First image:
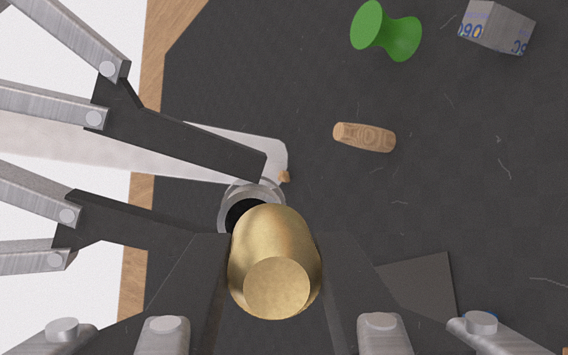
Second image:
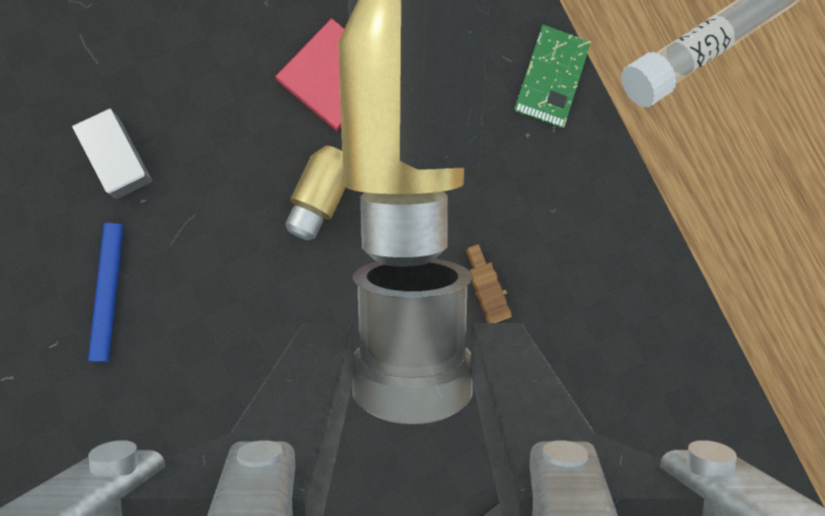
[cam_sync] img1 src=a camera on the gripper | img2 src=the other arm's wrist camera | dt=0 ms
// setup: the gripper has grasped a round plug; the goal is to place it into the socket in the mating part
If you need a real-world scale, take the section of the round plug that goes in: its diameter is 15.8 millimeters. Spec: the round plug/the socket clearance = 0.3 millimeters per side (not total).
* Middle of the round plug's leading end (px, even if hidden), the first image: (269, 226)
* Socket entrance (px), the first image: (251, 223)
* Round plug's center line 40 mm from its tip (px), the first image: (275, 278)
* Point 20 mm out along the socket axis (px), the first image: (248, 244)
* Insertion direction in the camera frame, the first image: [-0.03, -0.18, 0.98]
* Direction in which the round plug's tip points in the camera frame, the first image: [-0.06, -0.18, 0.98]
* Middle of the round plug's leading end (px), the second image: (404, 258)
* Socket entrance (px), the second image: (412, 275)
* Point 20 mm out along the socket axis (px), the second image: (412, 164)
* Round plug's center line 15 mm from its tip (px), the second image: (403, 177)
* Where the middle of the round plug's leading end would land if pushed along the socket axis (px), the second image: (404, 266)
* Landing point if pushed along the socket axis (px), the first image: (269, 225)

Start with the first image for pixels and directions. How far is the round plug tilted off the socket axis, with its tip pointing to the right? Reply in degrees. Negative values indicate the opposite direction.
-2.2

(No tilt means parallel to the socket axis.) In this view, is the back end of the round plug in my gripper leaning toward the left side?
No

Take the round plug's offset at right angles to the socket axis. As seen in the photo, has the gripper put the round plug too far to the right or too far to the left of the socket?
It has put it too far to the right.

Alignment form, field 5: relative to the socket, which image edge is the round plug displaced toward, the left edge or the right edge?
Right edge

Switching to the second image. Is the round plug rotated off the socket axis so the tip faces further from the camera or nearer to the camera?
Nearer

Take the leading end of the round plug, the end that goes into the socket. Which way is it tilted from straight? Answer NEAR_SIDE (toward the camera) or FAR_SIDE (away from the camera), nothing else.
NEAR_SIDE
